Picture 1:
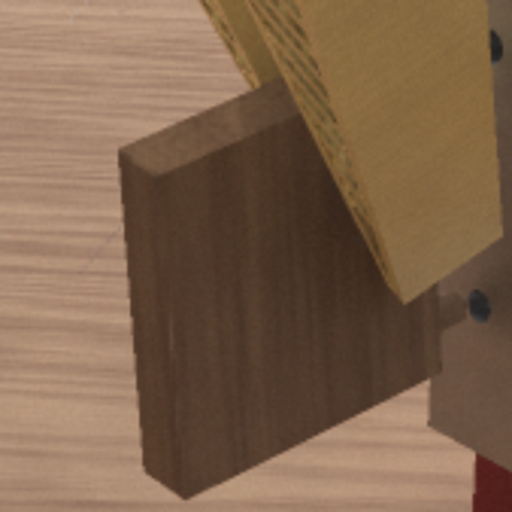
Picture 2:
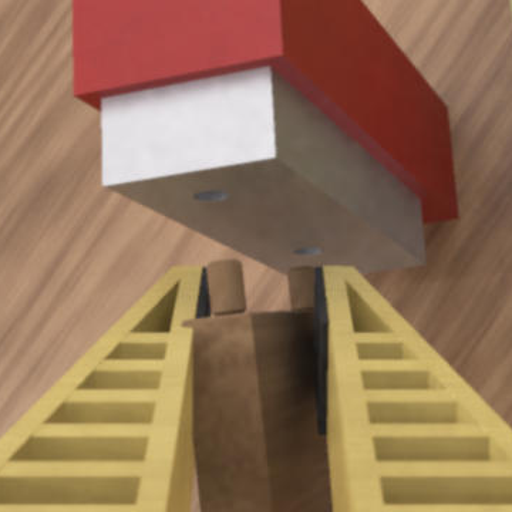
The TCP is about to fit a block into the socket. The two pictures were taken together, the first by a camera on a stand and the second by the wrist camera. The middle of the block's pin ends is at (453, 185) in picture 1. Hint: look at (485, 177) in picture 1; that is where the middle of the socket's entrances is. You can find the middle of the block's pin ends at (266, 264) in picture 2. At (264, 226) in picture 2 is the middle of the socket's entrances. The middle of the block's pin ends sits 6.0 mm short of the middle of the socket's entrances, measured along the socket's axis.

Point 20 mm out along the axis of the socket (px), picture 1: (379, 205)
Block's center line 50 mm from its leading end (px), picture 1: (182, 312)
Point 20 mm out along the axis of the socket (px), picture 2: (271, 356)
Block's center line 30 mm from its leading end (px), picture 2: (289, 465)
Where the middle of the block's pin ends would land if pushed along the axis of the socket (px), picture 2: (264, 226)
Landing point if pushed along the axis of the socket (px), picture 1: (484, 177)
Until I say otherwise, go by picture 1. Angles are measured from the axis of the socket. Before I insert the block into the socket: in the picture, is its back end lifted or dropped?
Dropped
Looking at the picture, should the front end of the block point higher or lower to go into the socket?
lower
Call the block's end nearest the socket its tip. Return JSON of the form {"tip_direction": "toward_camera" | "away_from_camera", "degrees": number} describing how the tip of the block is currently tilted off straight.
{"tip_direction": "toward_camera", "degrees": 4}
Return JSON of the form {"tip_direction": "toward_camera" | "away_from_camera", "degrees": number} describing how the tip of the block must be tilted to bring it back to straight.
{"tip_direction": "away_from_camera", "degrees": 4}
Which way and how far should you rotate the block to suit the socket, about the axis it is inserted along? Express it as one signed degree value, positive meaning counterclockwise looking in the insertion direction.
+4°
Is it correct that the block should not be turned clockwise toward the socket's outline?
Yes
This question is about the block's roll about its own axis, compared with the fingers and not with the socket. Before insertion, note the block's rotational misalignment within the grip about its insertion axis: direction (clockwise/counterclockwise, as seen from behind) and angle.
Counterclockwise, 17°
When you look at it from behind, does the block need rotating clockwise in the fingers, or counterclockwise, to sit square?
clockwise
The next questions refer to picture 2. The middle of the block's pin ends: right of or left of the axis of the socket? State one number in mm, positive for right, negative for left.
-0.1
